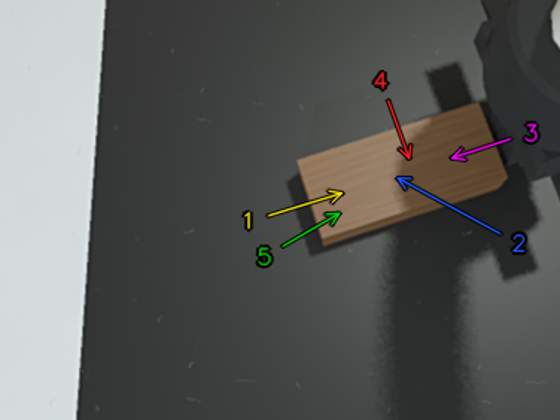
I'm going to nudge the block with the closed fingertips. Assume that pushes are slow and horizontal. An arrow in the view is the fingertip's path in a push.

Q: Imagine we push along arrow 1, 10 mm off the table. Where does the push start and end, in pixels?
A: From (268, 215) to (341, 193)

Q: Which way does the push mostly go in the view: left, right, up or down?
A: right

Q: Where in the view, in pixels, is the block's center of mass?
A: (399, 174)

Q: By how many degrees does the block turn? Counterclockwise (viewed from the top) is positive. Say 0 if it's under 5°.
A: 0
